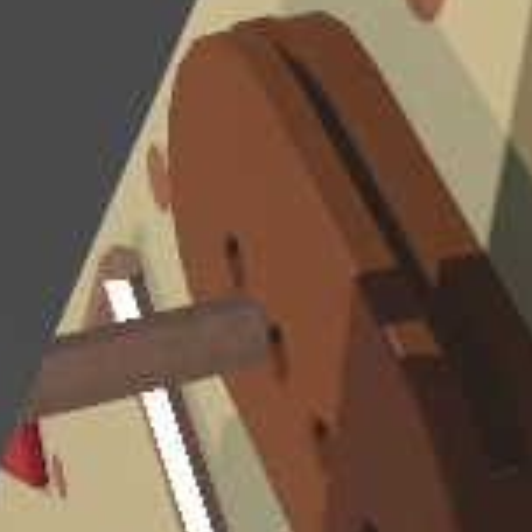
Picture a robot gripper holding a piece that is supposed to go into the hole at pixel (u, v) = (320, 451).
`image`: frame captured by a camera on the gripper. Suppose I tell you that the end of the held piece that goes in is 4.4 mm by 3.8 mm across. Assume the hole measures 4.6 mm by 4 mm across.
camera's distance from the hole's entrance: 12.8 cm
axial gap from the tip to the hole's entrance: 0.7 cm
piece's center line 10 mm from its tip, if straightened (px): [89, 366]
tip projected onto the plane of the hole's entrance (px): [378, 299]

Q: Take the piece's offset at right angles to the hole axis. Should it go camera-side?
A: No.

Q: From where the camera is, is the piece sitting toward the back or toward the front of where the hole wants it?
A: front
